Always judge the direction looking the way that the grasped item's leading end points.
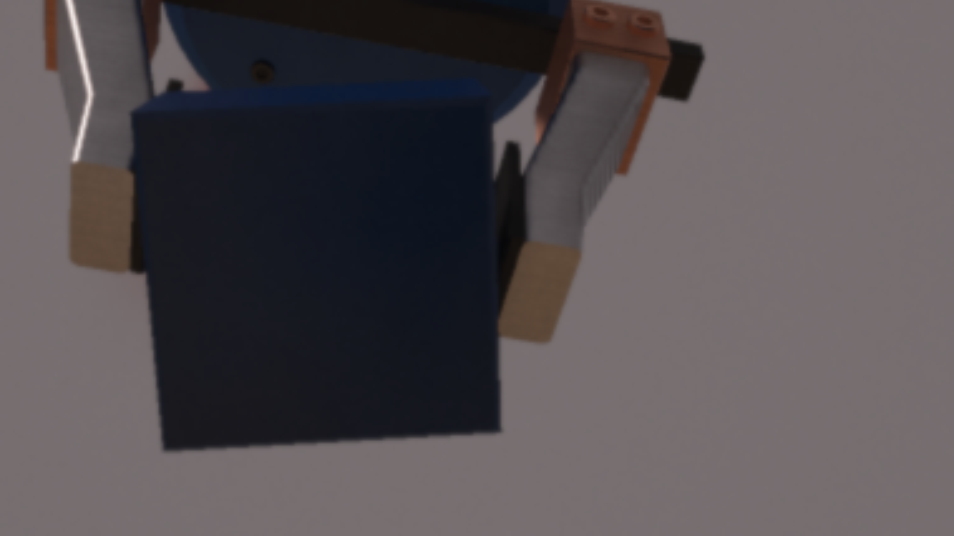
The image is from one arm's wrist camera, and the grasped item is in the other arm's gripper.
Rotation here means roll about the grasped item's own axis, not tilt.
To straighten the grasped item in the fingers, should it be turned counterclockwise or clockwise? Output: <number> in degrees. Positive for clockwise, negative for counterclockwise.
-13.1
